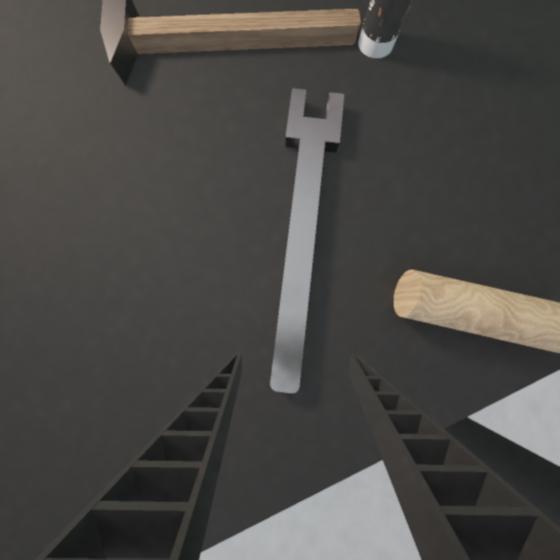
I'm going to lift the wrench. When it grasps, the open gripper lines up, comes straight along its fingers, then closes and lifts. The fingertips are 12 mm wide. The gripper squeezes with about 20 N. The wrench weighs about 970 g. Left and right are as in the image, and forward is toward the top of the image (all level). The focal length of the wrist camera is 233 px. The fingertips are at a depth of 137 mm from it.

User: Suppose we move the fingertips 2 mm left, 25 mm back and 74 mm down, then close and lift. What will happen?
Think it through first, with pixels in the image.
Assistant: Open fingertips: (252, 375) and (323, 376)
Their height above the table: 8 mm
Way in: clear.
The fingers overlap it by 10 mm from their tips.
Width at the pads: 25 mm
Once gripped, the pads press on it head-on.
Weight: about 970 g
Center of mass: (303, 215)
That's more twist than the pads can resist.
Answer: It swings in the fingers, since they grip too far from its center of mass.
